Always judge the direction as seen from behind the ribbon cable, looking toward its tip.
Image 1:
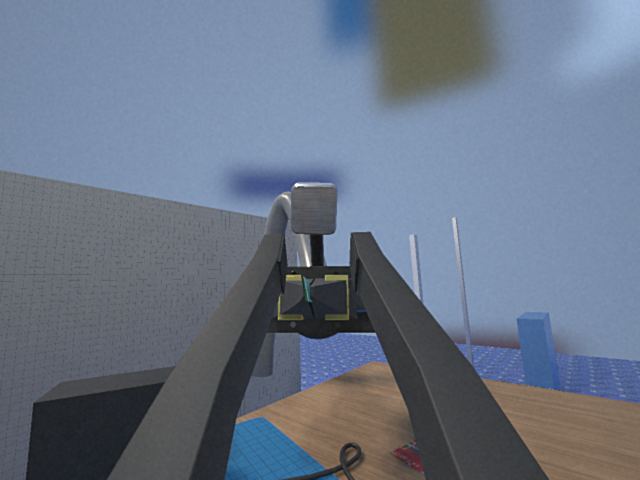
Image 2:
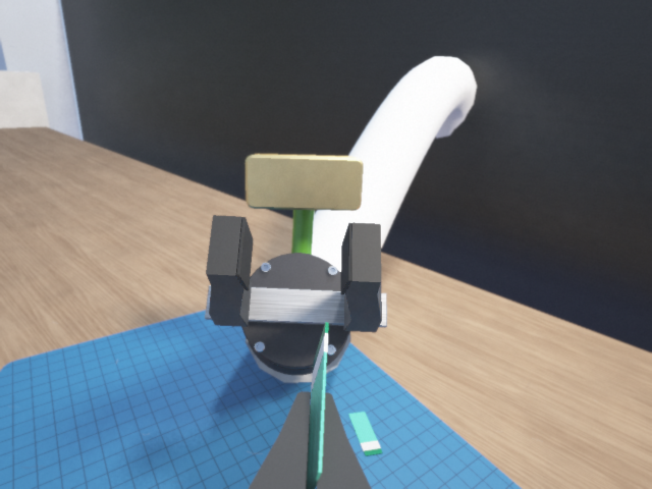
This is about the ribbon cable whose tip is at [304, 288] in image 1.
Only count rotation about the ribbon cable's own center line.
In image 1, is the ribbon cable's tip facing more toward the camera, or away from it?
Toward
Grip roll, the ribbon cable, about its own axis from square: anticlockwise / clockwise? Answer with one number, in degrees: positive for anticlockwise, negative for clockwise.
-11
